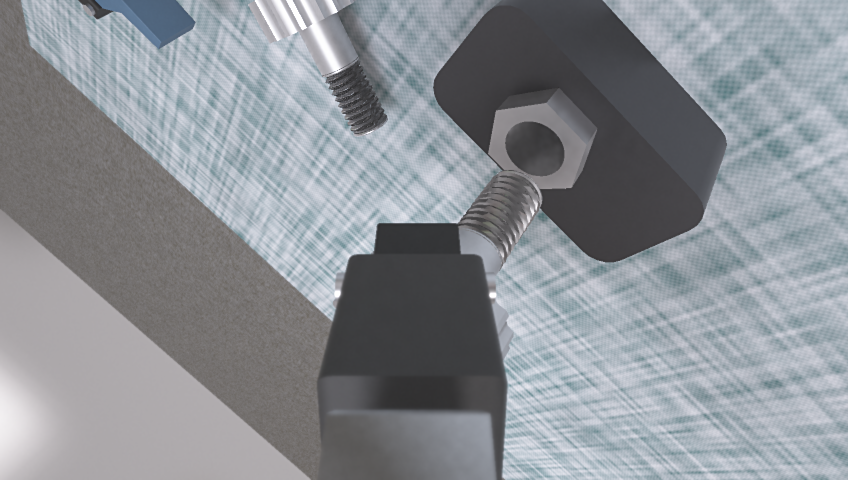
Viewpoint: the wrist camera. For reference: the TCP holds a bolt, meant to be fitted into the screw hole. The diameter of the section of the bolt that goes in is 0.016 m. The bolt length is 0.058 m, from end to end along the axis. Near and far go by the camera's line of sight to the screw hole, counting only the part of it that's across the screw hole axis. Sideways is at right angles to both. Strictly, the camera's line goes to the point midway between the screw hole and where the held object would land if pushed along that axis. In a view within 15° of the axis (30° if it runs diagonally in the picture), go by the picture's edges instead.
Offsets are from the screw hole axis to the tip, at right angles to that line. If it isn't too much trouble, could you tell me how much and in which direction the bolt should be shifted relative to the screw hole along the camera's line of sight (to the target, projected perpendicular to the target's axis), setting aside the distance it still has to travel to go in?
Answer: 8 mm toward the camera
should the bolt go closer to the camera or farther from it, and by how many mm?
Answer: closer to the camera, 8 mm
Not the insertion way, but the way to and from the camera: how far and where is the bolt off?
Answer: 8 mm too far from the camera
